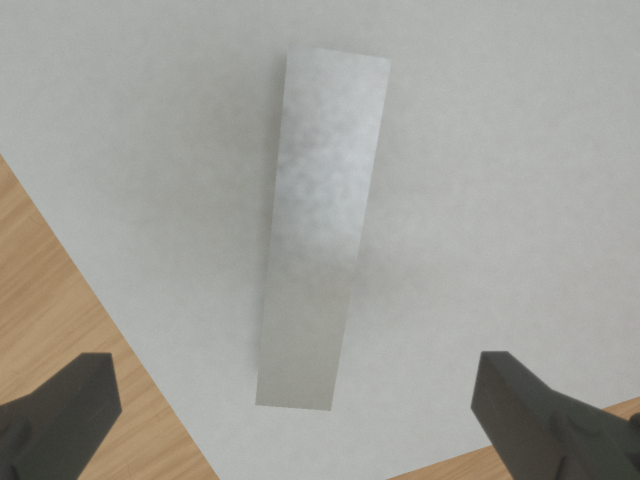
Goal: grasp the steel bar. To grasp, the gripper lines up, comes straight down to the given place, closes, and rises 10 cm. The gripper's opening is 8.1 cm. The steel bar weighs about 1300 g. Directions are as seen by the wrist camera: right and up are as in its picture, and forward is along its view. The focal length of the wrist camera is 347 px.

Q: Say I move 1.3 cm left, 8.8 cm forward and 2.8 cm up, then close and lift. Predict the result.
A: It's held firmly, and lifts cleanly.

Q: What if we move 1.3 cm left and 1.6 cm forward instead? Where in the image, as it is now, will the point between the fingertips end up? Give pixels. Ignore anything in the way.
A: (255, 358)

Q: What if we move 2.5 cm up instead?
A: (300, 272)

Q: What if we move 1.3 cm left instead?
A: (240, 380)

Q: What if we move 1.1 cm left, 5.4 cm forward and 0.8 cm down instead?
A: (280, 345)
